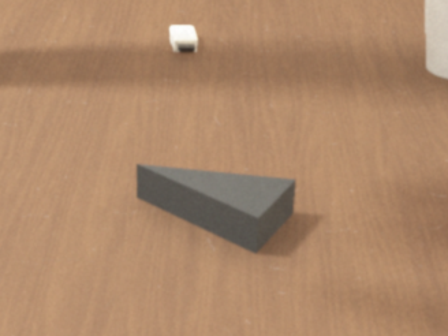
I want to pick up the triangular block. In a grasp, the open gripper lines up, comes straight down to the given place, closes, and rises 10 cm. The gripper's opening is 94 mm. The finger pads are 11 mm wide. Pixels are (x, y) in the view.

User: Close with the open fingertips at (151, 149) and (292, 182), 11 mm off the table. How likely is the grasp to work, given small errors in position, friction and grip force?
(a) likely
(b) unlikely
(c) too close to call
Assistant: b
